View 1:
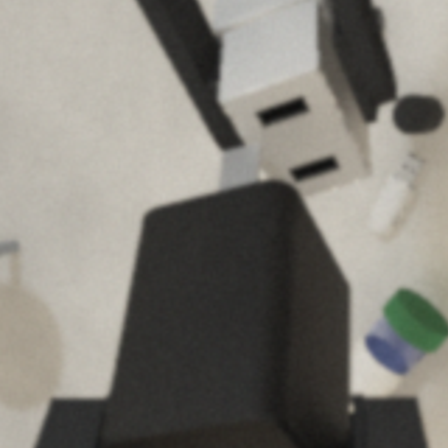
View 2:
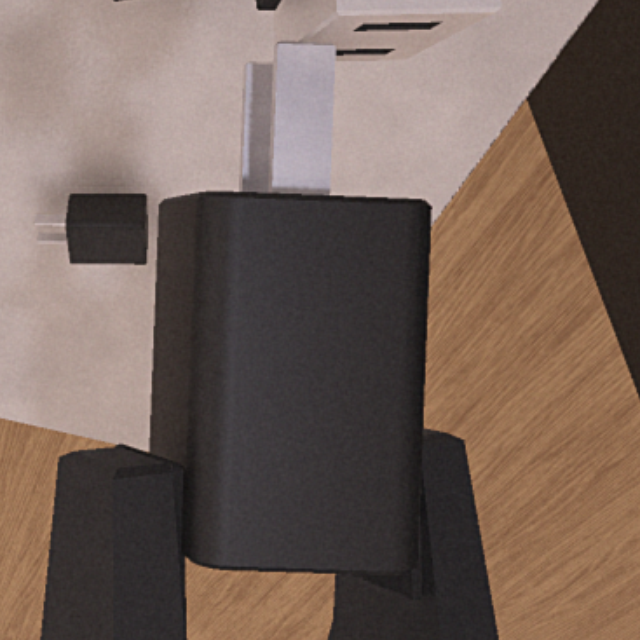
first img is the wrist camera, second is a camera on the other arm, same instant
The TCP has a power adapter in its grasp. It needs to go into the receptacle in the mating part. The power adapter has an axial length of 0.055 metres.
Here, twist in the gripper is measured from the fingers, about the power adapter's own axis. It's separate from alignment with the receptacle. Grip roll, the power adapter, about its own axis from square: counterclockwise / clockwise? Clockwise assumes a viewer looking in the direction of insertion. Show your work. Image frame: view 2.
Across its tip, its midline runs from (259, 51) to (314, 54)
Square in the fingers, that would run from (264, 50) to (309, 56)
So it's rolled about 21° counterclockwise
Final answer: counterclockwise
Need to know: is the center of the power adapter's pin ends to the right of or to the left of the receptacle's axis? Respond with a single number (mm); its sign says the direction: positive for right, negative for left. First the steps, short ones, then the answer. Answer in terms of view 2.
Tip at (287, 53), receptacle at (375, 40)
Gap along the axis ≈ 0.5 mm
Pushed straight in, it lands at (286, 48)
Its miss has a component of 89.0 px left
Scale that way ≈ 9.32 px/mm
Offset = 89.0 / 9.32 = 9.5 mm
Final answer: -9.5
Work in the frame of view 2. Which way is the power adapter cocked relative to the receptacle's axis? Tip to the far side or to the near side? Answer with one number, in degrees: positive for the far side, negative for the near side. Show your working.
If it were straight, the power adapter would be seen about 79° from end-on
It's seen about 79° from end-on
Its rear end leans 79 - 79 = 0°
Final answer: 0
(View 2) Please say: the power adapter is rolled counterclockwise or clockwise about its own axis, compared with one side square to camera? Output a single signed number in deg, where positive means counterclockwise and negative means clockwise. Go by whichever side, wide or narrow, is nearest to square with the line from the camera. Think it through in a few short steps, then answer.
Across its tip, its midline runs from (259, 51) to (314, 54)
Square to the camera, that would run from (258, 53) to (315, 52)
So it's rolled about 17° clockwise
Final answer: -17
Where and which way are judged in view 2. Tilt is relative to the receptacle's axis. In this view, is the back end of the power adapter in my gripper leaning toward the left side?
Yes
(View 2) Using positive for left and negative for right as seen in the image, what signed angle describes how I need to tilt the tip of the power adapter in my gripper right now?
4°
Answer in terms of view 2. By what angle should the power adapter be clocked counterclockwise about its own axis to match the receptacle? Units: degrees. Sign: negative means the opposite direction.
2
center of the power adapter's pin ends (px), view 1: (258, 175)
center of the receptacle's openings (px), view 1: (299, 141)
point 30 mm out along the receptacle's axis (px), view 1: (299, 284)
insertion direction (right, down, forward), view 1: [-0.01, -0.77, 0.63]
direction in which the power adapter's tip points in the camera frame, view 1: [0.03, -0.80, 0.60]
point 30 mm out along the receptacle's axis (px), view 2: (382, 310)
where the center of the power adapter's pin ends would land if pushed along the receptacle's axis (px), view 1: (258, 173)
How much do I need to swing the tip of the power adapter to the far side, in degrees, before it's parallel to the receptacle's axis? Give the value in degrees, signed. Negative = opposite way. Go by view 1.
3
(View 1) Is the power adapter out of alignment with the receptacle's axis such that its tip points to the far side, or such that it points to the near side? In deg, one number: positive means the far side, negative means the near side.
-3
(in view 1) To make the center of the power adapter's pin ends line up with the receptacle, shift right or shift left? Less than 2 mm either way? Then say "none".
right
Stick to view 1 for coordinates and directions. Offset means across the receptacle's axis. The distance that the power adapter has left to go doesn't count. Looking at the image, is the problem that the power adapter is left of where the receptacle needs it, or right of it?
It's left of it.
